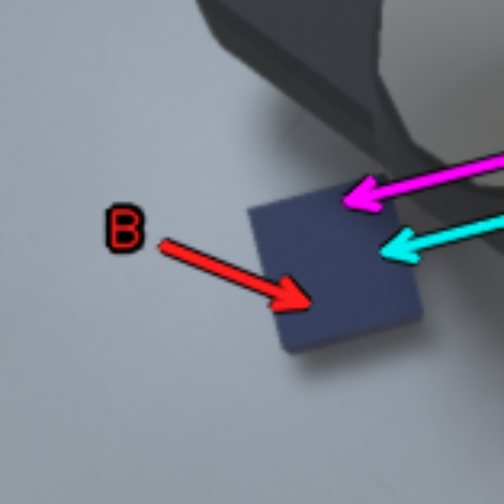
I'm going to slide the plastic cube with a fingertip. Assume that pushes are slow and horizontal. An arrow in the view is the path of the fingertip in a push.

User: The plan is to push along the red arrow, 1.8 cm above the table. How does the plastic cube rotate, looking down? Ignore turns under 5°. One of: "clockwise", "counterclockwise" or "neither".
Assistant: counterclockwise
